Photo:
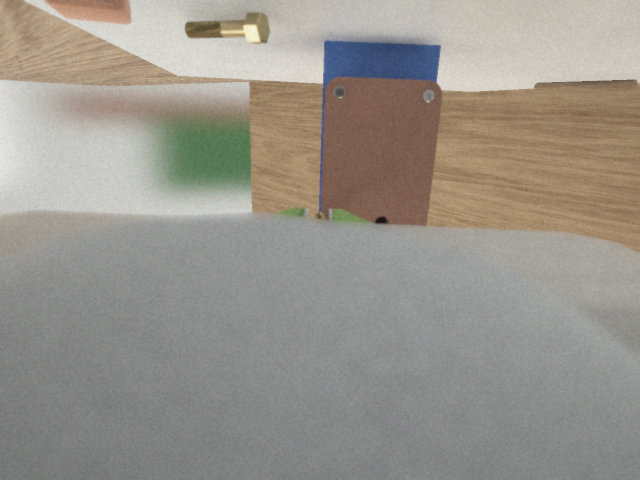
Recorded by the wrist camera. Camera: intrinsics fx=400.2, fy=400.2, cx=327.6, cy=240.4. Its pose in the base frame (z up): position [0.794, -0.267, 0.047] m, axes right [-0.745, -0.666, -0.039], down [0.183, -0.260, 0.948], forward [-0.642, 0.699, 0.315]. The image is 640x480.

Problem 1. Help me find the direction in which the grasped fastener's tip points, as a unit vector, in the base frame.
[-0.68, 0.74, 0.00]
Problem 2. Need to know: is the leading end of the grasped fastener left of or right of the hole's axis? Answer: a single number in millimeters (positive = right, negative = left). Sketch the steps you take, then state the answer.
Tip at (320, 217), hole at (381, 222)
Gap along the axis ≈ 0.2 mm
Pushed straight in, it lands at (320, 217)
Its miss has a component of 60.3 px left
Scale that way ≈ 2.38 px/mm
Offset = 60.3 / 2.38 = 25.3 mm
Answer: -25.3
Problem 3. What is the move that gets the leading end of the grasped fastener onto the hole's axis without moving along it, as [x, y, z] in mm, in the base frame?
[-19.1, -17.7, 1.1]
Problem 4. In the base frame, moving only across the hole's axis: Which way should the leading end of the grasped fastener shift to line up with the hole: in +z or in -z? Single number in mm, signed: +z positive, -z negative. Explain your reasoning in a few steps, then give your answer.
Move right ≈ 25.4 mm, along [-0.72, -0.67, -0.19]
Move away from the camera ≈ 6.1 mm, along [-0.14, -0.13, 0.98]
z: 25.4 × -0.19 + 6.1 × 0.98 = 1.2 mm
Answer: +1.2
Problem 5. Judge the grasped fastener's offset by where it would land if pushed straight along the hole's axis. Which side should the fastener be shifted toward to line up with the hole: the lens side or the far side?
the far side
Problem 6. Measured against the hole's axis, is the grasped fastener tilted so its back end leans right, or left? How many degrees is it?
Can't tell exactly from this view: somewhere between 7 deg left and 22 deg right. A closer look or another angle would help.
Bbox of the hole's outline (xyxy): [375, 216, 388, 228]
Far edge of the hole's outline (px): (382, 228)
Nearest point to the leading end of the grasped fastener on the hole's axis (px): (381, 222)
